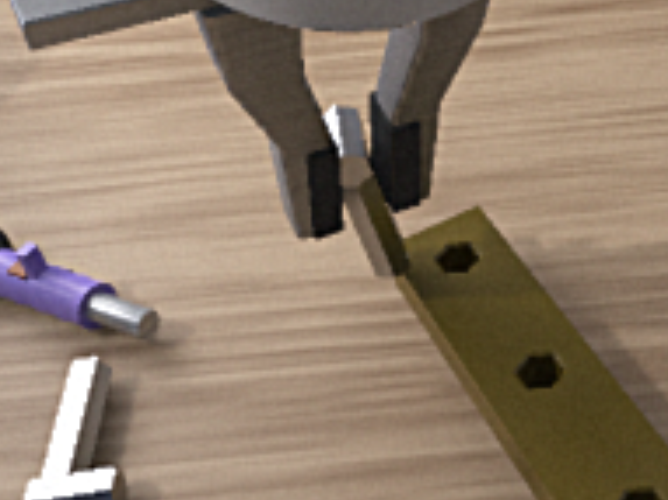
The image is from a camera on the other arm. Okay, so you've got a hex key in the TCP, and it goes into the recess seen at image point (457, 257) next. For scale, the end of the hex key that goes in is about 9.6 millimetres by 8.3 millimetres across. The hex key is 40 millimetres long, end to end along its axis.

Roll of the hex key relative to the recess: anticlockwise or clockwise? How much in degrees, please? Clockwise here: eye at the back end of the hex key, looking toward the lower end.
Can't tell exactly from this view: probably between 42 deg clockwise and 13 deg clockwise. A closer look or another angle would help.

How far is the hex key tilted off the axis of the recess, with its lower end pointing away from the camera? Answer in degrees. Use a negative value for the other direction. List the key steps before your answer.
Lower end at (393, 265)
30 mm back along its center line: (354, 173)
If it were straight, that would be at (364, 168)
The difference has a component of 1.6 px nearer to the camera
At about 2.91 px/mm, that's 1.6 / 2.91 = 0.5 mm
Its back end leans asin(0.5 / 30) = 1° that way, so its lower end points further from the camera
So: +1

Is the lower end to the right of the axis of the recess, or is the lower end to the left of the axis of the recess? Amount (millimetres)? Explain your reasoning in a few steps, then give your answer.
Lower end at (393, 265), recess at (457, 257)
Gap along the axis ≈ 1.0 mm
Pushed straight in, it lands at (394, 268)
Its miss has a component of 64.6 px to the left
Scale that way ≈ 4.37 px/mm
Offset = 64.6 / 4.37 = 14.8 mm
So: Left, 14.8 mm

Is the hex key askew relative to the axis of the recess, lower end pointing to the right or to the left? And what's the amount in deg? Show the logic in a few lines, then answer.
Lower end at (393, 265)
30 mm back along its center line: (354, 173)
If it were straight, that would be at (364, 168)
The difference has a component of 11.3 px to the left
At about 4.76 px/mm, that's 11.3 / 4.76 = 2.4 mm
Its back end leans asin(2.4 / 30) = 5° that way, so its lower end points to the right
So: Right, 5 deg
